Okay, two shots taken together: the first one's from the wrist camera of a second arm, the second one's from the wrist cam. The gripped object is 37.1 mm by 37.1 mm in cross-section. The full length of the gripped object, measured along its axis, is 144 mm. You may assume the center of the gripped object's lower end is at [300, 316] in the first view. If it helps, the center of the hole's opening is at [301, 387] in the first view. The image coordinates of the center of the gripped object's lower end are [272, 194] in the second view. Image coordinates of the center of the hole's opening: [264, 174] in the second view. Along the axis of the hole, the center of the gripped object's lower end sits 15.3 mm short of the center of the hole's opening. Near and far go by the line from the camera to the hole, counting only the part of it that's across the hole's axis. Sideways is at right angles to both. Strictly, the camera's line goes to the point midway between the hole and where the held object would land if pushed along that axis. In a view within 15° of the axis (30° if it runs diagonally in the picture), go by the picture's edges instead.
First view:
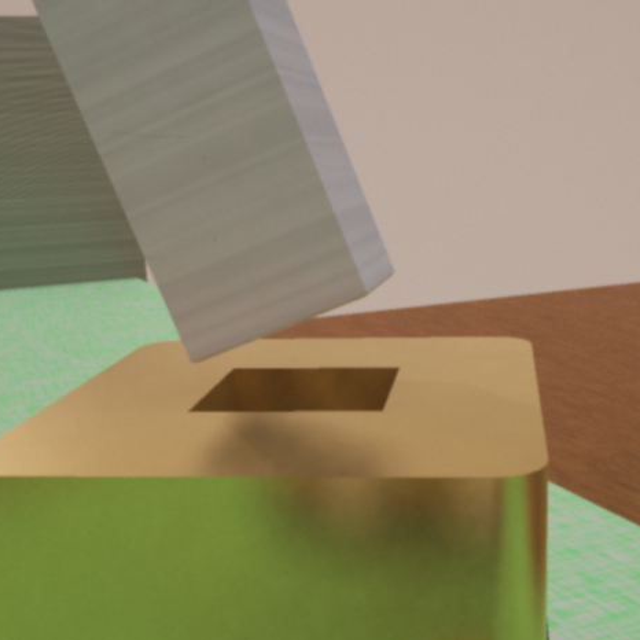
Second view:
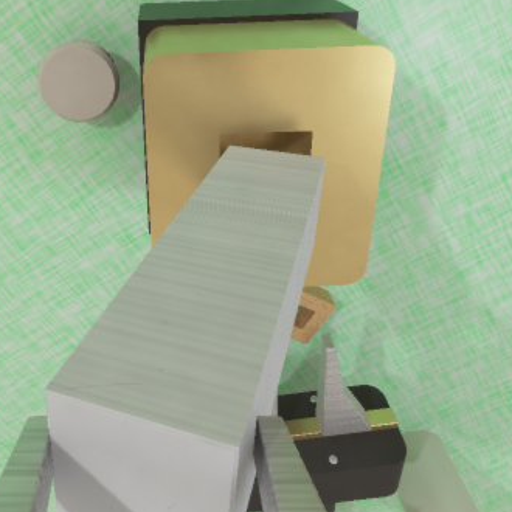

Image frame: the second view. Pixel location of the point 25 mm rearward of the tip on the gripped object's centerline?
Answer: [260, 220]
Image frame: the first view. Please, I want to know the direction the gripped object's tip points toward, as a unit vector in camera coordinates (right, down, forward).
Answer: [0.37, 0.91, 0.16]
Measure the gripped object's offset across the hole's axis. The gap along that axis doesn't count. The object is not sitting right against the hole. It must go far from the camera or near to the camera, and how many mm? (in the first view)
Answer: Far from the camera, by 1.6 mm.
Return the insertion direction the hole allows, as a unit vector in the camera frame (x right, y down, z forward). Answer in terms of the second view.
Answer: [0.00, -0.44, 0.90]
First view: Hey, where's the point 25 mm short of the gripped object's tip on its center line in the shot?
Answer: [252, 201]
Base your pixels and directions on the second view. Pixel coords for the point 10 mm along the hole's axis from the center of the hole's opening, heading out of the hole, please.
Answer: [268, 185]
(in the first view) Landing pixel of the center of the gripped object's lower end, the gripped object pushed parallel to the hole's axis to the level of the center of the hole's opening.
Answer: [304, 389]
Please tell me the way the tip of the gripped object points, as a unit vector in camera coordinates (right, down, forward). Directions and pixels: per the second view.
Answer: [0.35, -0.38, 0.85]
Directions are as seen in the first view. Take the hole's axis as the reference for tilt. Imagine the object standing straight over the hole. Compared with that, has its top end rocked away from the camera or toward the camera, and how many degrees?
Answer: Away from the camera, 7 degrees.
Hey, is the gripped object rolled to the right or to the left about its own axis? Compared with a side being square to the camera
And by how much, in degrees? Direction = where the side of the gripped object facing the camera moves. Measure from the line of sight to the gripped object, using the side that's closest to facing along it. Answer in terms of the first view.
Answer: 15° left
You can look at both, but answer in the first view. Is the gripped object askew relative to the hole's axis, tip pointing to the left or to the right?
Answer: Right
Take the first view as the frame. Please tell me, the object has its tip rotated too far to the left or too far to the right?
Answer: Too far to the right.
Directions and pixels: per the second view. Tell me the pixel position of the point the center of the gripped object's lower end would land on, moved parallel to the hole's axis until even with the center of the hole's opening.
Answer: [266, 177]
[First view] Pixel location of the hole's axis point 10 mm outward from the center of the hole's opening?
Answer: [299, 341]
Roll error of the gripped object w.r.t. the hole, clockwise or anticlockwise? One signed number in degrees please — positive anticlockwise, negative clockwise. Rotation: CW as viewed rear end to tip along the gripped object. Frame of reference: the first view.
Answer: -2
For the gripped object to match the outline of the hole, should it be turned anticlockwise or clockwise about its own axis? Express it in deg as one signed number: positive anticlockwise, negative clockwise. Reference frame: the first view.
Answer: 2
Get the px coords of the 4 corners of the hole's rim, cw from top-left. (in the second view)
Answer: [219, 134], [313, 130], [306, 212], [218, 215]
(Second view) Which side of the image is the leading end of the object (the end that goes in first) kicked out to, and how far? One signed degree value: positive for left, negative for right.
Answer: -18°
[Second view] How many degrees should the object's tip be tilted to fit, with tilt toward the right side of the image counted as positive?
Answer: -18°
